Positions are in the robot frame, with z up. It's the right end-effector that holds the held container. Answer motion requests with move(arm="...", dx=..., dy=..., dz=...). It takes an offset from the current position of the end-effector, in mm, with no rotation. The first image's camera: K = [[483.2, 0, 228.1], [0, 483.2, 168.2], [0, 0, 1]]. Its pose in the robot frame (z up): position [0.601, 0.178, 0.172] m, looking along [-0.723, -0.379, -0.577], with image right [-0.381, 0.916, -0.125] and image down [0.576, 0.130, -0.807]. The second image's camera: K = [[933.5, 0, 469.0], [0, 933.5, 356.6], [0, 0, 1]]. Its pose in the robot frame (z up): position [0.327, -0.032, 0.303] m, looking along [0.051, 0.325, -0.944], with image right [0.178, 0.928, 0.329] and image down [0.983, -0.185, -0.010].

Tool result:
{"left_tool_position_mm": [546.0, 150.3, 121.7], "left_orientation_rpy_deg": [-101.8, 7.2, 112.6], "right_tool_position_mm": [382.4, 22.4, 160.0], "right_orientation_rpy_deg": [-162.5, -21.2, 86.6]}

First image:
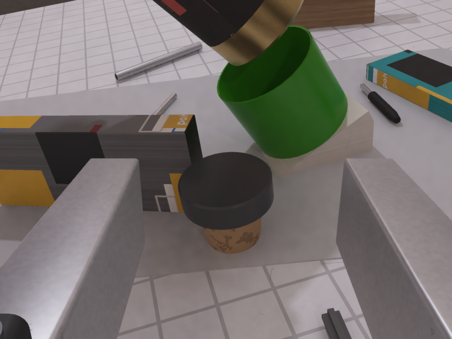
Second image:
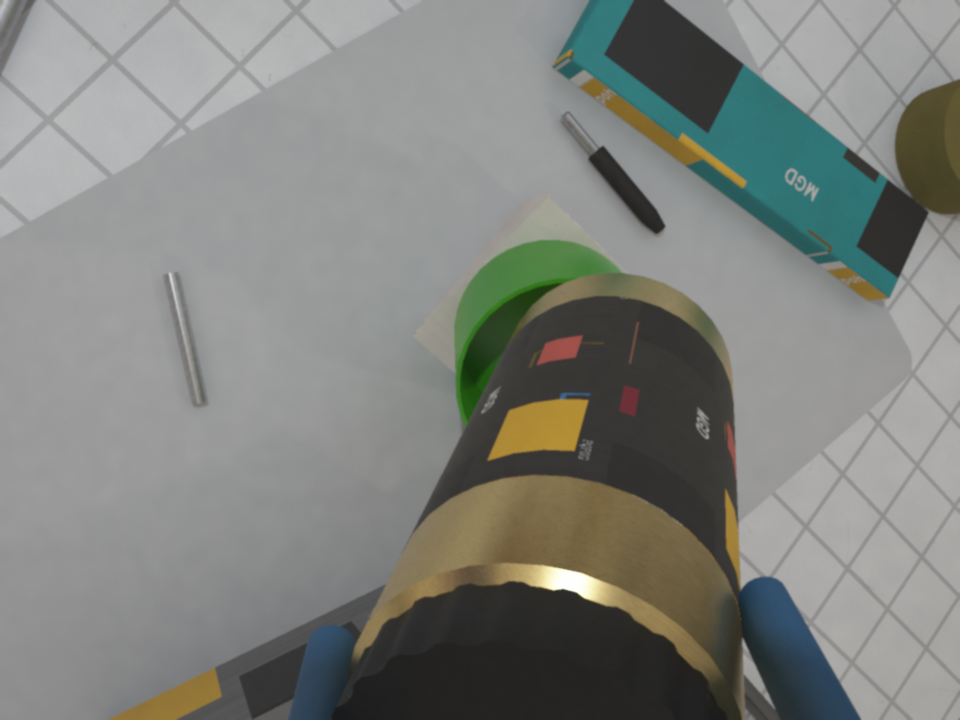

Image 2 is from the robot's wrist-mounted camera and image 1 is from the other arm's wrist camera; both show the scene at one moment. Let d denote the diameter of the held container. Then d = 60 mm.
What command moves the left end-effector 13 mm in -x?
move(arm="left", dx=-13.0, dy=0.0, dz=0.0)
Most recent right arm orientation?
[-162.5, -21.2, 86.6]
